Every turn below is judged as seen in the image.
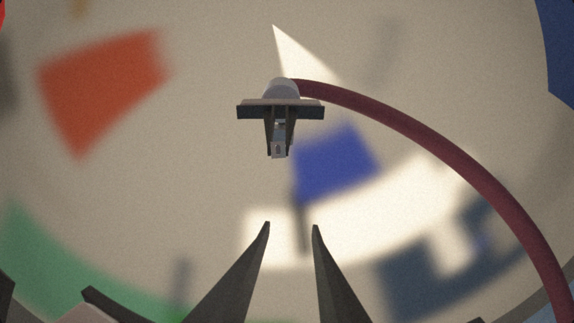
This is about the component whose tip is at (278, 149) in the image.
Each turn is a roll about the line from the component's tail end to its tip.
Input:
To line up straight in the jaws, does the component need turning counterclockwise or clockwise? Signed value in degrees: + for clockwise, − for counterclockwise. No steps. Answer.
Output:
4
